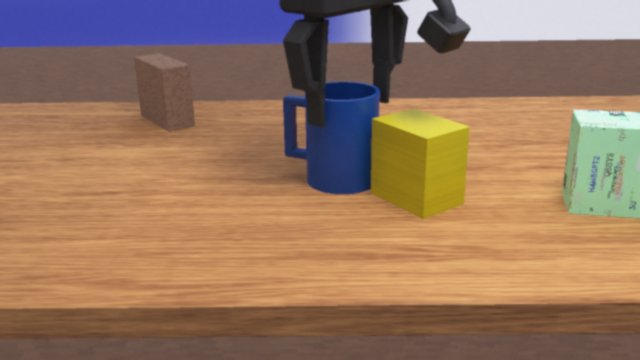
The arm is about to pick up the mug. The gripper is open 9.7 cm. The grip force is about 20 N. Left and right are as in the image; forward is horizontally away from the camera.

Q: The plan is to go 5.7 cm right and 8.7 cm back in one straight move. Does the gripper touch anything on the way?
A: Yes
